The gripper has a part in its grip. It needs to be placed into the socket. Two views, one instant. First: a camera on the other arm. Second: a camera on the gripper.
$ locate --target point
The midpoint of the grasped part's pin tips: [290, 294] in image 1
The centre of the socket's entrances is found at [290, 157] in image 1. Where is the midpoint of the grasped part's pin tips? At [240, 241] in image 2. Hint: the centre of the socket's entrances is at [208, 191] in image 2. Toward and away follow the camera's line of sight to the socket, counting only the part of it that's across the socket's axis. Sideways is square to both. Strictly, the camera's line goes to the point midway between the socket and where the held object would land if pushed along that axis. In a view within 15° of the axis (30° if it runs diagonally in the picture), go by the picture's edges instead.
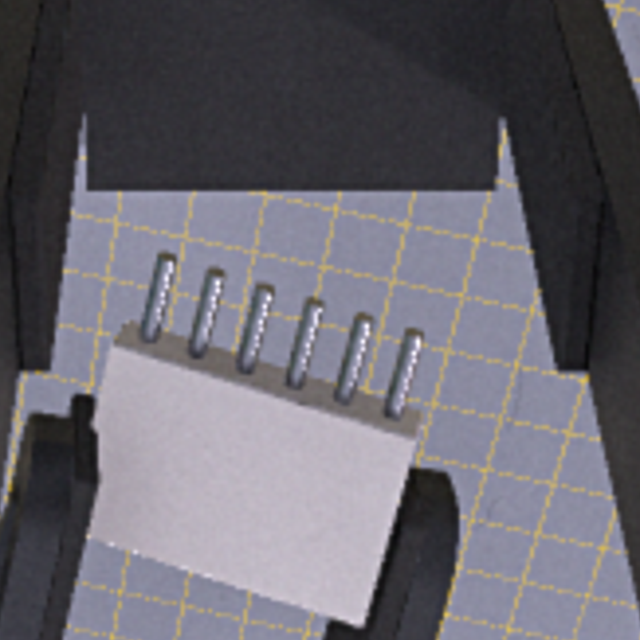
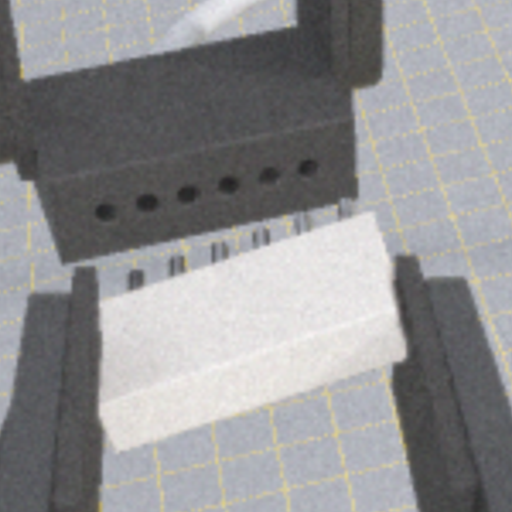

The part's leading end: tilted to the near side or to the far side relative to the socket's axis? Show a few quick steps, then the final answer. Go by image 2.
If it were straight, the part would be seen about 38° from end-on
It's seen about 26° from end-on
Its rear end leans 38 - 26 = 12° to the near side, so its leading end points to the far side
Answer: far side
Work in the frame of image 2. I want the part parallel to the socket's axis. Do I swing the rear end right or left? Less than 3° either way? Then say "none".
right
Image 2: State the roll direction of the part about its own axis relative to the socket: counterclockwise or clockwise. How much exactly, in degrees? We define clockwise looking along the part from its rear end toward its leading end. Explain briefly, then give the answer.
Across its leading end, its midline runs from [130, 278] to [351, 203]
Matched to the socket, that would run from [123, 253] to [357, 229]
So it's rolled about 14° counterclockwise
Answer: counterclockwise, 14°
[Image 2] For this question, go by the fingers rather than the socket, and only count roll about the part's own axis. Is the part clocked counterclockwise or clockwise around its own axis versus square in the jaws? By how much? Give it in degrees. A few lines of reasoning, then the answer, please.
Across its leading end, its midline runs from [130, 278] to [351, 203]
Square in the fingers, that would run from [122, 245] to [357, 237]
So it's rolled about 18° counterclockwise
Answer: counterclockwise, 18°
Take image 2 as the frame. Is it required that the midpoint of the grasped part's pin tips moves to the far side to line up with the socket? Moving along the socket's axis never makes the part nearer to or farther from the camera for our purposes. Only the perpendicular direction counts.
yes
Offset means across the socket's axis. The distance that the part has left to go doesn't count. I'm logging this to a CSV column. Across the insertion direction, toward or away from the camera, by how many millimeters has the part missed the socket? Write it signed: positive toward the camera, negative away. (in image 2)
2.3
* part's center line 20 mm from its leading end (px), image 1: [245, 467]
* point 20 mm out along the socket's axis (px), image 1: [288, 323]
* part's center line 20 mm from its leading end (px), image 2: [247, 325]
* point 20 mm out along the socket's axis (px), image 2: [254, 285]
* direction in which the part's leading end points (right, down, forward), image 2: [-0.04, -0.48, 0.88]
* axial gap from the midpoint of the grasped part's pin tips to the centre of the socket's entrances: 14.5 mm
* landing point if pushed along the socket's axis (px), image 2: [207, 175]
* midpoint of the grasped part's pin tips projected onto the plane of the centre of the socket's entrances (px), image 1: [291, 171]
